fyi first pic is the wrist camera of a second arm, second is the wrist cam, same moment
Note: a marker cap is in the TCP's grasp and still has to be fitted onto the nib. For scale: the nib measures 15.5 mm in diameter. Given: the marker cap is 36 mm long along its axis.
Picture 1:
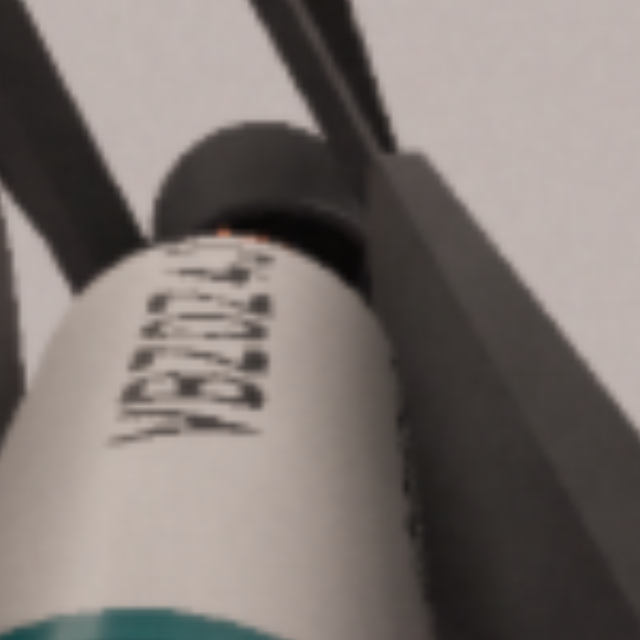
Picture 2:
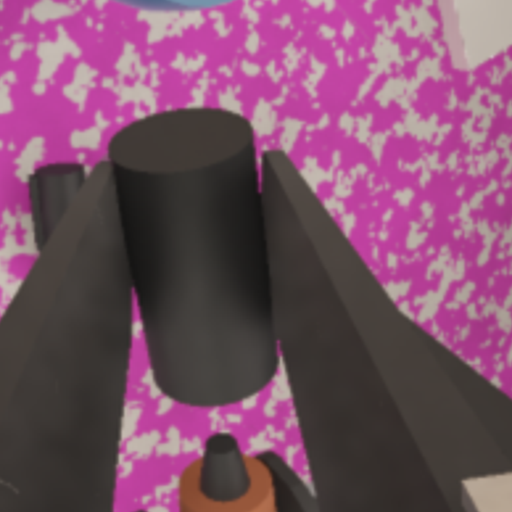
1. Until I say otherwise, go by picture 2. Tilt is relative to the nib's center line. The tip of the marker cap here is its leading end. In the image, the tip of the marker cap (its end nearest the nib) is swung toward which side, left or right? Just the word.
right
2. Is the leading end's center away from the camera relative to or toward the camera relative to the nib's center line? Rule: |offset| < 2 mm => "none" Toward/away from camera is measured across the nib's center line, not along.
away
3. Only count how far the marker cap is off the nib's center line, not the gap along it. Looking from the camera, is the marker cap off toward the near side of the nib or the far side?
Far side
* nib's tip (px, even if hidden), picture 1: [235, 316]
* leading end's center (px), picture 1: [277, 331]
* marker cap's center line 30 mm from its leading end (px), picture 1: [263, 244]
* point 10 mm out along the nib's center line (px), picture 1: [241, 278]
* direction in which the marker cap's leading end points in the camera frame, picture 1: [0.03, 0.14, -0.99]
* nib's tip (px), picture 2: [221, 443]
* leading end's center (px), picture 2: [215, 366]
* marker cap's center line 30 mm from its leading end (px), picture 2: [186, 179]
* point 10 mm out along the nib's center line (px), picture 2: [216, 390]
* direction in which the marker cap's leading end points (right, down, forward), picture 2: [0.09, 0.90, 0.43]
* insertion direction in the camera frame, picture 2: [0.03, 0.90, 0.43]
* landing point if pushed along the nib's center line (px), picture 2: [220, 422]
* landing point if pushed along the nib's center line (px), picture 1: [273, 376]
